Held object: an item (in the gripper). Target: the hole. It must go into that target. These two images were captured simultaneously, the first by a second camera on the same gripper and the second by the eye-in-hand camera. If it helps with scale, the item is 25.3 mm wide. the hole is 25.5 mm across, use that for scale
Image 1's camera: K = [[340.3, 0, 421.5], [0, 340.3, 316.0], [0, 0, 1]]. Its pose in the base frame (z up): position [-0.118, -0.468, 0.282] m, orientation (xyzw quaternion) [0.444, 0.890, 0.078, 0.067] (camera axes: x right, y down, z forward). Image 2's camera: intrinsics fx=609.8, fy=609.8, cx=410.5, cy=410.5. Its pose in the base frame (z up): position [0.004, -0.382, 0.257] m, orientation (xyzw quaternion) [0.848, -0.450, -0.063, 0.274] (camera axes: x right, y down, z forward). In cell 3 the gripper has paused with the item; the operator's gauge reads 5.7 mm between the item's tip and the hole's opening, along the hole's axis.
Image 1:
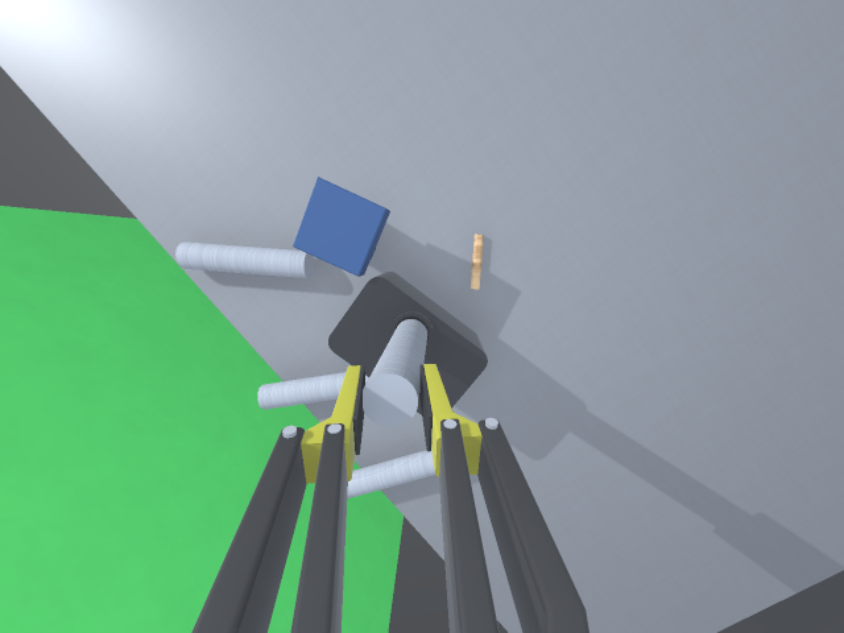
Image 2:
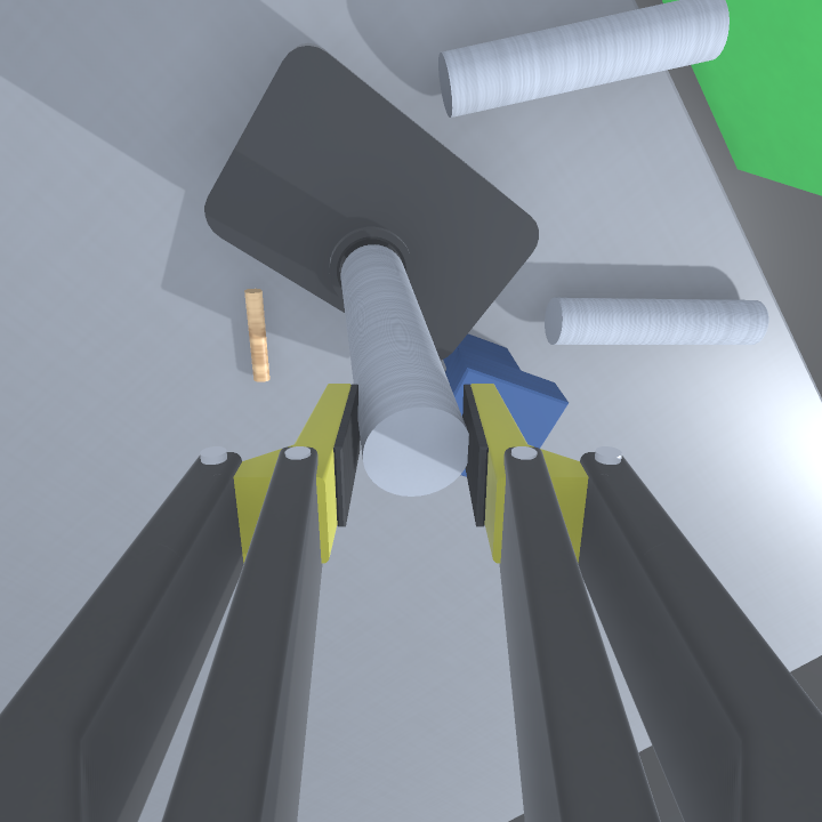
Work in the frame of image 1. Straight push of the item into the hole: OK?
Yes. It's lined up and straight, so guide it straight in.
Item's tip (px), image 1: (411, 335)
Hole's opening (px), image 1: (411, 333)
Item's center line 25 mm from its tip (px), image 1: (408, 343)
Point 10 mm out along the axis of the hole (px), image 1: (410, 336)
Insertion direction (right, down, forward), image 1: [0.05, -0.20, 0.98]
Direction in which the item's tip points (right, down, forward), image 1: [0.05, -0.19, 0.98]
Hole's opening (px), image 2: (371, 271)
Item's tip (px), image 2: (373, 276)
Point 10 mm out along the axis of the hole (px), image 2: (374, 280)
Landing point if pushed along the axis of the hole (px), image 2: (371, 271)
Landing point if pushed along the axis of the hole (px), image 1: (411, 333)
